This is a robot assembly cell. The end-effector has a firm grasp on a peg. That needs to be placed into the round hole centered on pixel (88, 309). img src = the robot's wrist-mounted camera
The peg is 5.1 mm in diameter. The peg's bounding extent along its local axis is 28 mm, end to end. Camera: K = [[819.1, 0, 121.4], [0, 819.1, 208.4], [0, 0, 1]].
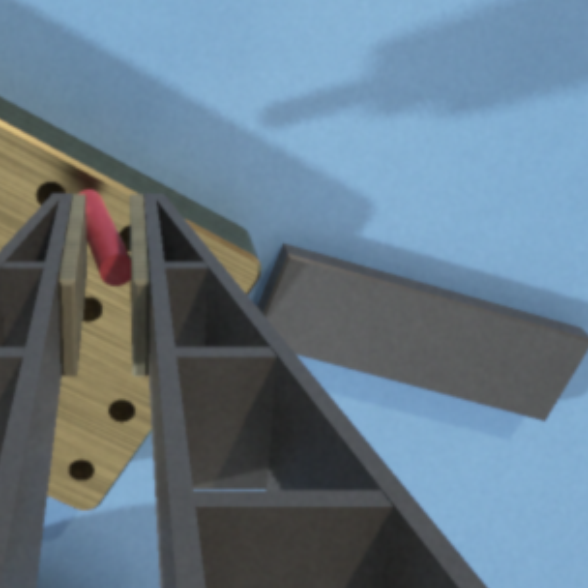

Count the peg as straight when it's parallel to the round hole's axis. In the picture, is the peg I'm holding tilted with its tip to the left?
Yes
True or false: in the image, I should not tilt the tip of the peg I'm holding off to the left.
True
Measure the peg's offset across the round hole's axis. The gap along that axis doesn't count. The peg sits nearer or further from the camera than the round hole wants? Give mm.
Nearer, 23.9 mm.
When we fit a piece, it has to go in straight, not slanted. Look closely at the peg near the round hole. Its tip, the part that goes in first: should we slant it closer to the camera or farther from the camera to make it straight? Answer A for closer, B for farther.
A
